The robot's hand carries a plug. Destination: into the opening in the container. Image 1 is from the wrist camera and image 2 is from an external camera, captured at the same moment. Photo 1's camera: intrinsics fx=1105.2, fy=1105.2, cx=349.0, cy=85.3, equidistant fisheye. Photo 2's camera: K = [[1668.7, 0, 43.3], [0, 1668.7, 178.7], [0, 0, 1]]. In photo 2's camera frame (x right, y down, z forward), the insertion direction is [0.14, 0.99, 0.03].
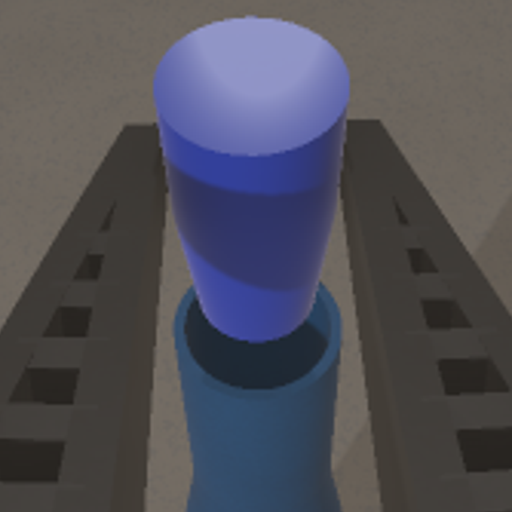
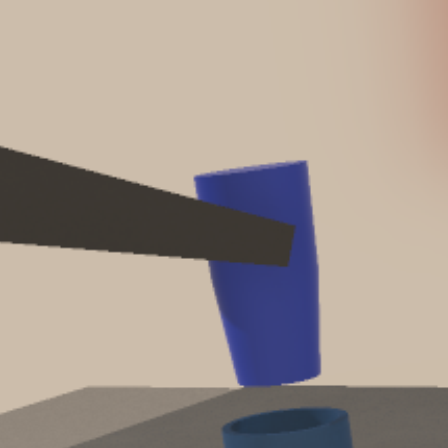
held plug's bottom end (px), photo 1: (256, 293)
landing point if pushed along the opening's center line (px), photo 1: (257, 325)
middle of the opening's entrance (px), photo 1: (257, 326)
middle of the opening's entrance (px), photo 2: (284, 421)
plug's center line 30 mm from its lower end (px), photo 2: (255, 203)
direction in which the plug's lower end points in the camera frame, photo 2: [0.14, 0.99, 0.03]
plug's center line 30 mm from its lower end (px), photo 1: (252, 123)
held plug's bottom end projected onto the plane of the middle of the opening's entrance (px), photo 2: (285, 421)
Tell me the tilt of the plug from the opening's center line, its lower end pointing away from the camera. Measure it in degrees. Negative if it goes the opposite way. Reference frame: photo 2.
0
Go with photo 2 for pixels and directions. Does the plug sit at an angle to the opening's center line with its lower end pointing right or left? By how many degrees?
0 degrees
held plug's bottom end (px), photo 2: (279, 378)
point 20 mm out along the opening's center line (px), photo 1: (255, 230)
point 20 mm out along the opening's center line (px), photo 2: (268, 305)
